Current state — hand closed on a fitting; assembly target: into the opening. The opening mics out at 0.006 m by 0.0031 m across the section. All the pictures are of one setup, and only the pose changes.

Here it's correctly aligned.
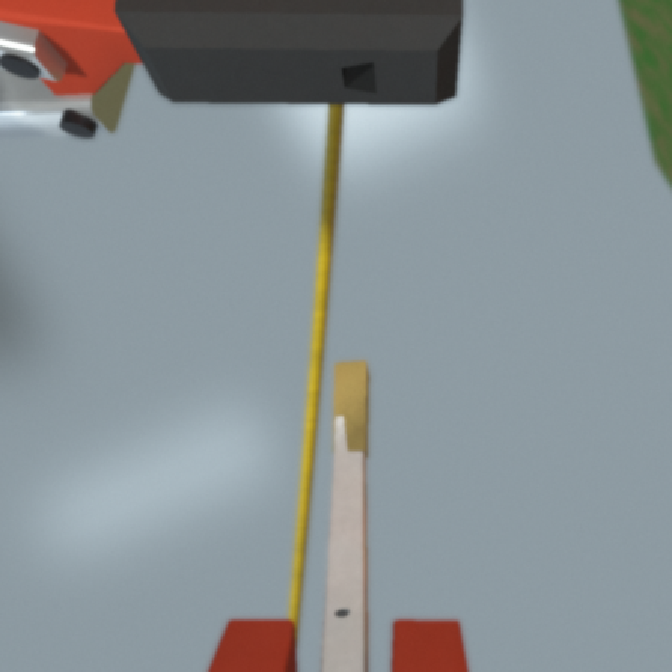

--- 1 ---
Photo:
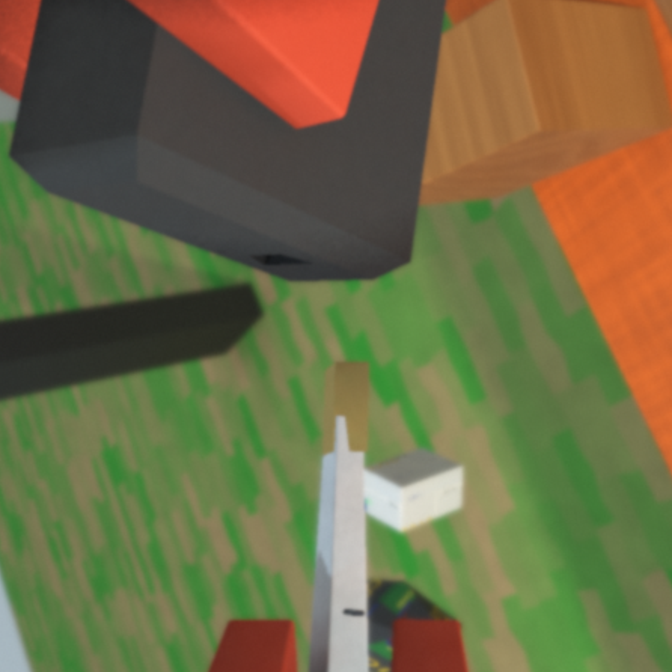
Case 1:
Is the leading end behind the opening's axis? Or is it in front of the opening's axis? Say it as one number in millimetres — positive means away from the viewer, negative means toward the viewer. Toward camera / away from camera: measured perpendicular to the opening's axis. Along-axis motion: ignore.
+1.6
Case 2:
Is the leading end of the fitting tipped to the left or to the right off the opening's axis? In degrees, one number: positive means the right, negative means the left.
-6
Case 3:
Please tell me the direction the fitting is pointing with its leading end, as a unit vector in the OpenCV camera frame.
[0.00, -0.97, 0.24]

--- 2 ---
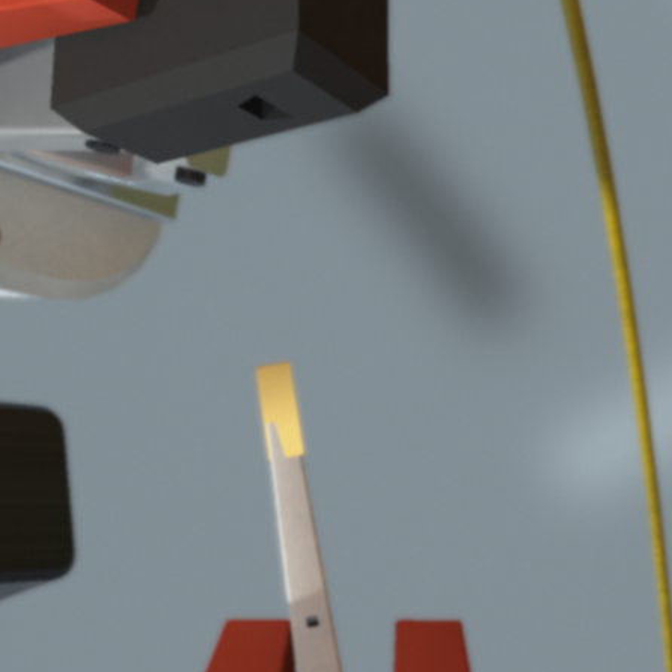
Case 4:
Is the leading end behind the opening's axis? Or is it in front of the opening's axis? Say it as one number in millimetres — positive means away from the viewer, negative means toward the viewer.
-5.7
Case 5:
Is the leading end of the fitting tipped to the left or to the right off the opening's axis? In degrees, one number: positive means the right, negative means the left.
-10
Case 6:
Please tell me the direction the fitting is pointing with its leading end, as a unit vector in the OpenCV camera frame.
[-0.17, -0.98, 0.13]

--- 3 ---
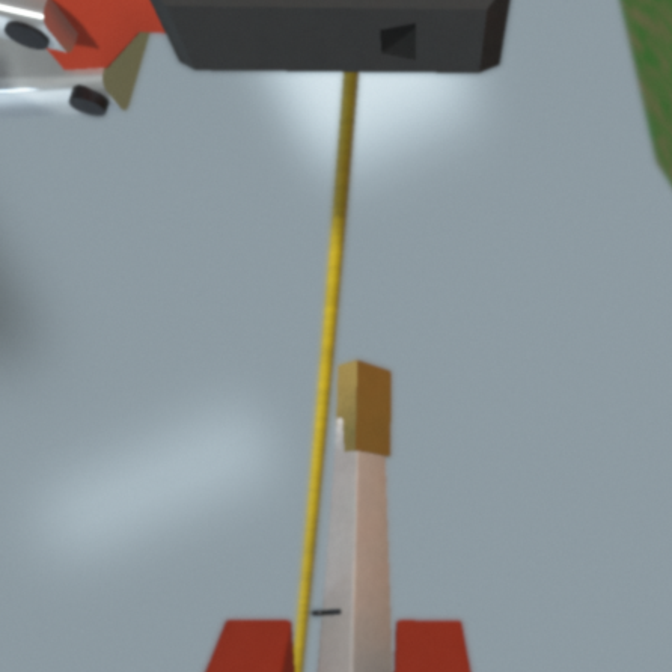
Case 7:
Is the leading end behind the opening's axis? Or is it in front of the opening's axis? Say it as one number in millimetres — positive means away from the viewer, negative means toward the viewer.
+7.6
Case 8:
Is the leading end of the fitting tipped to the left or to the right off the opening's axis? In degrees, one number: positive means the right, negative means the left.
0
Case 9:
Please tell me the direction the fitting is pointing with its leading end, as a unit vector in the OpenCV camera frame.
[0.00, -0.97, 0.24]
